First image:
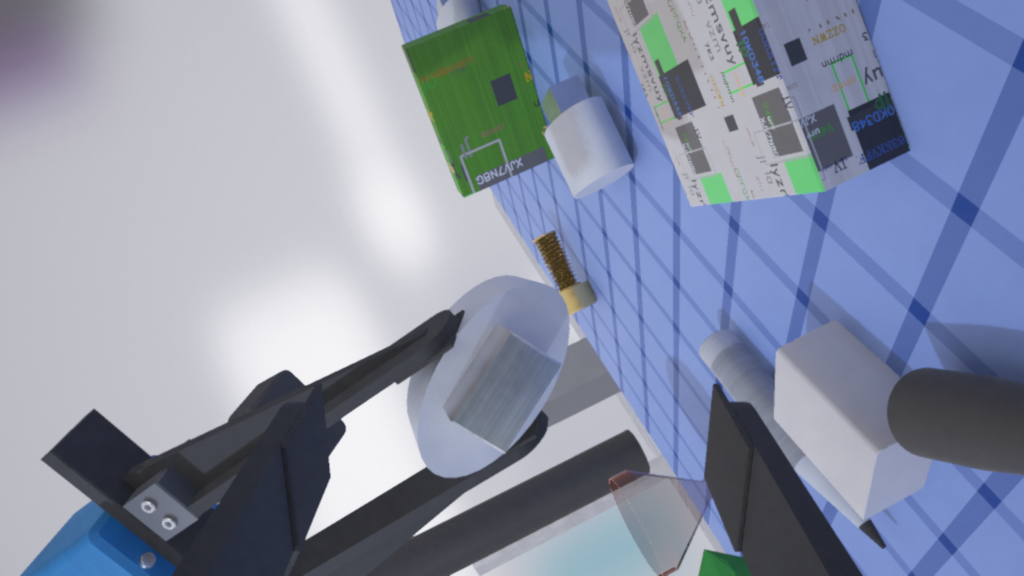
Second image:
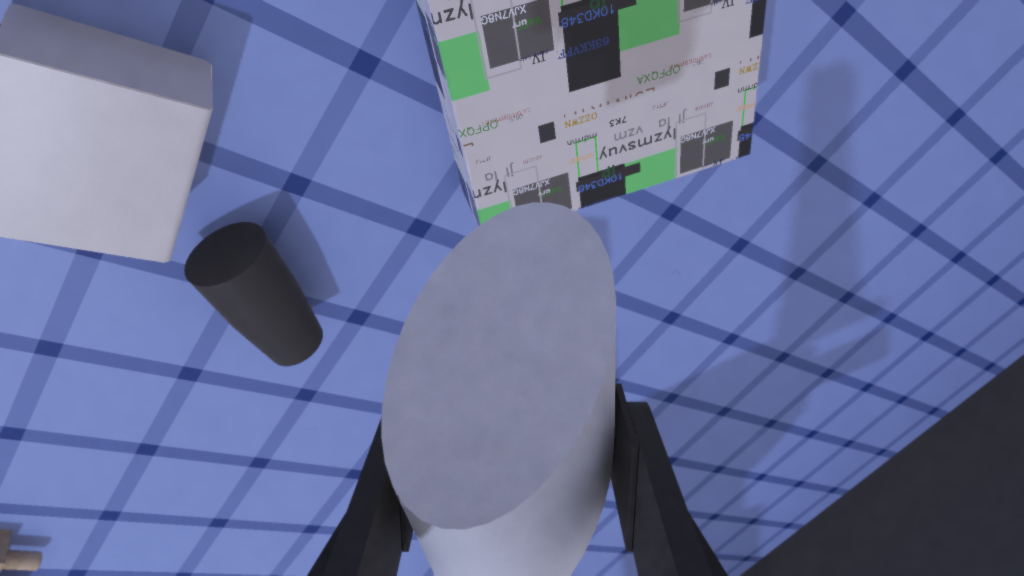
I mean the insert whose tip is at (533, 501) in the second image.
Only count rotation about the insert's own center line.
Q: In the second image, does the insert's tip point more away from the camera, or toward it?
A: away
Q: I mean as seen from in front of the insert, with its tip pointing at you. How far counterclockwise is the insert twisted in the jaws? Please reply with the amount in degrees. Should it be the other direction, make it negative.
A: 14.1
